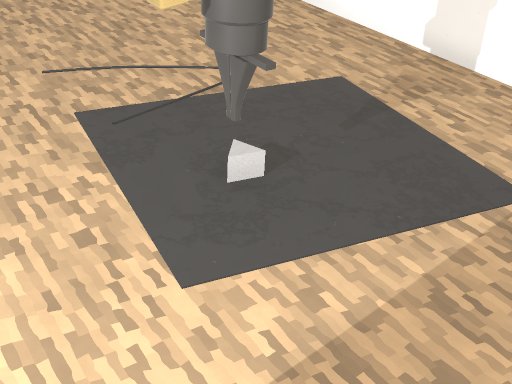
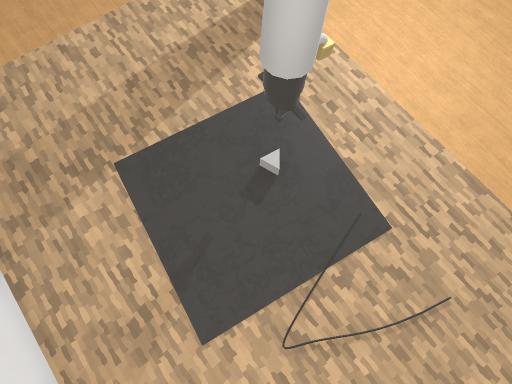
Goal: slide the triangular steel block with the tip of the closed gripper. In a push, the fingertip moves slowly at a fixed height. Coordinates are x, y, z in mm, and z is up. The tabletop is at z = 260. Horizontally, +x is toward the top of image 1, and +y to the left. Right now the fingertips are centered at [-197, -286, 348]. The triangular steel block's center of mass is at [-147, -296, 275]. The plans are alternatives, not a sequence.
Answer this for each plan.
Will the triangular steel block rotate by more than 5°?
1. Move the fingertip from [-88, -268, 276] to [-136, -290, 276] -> No
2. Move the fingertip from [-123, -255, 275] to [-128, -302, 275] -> Yes
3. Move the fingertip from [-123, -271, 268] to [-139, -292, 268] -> Yes
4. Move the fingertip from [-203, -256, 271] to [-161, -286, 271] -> No
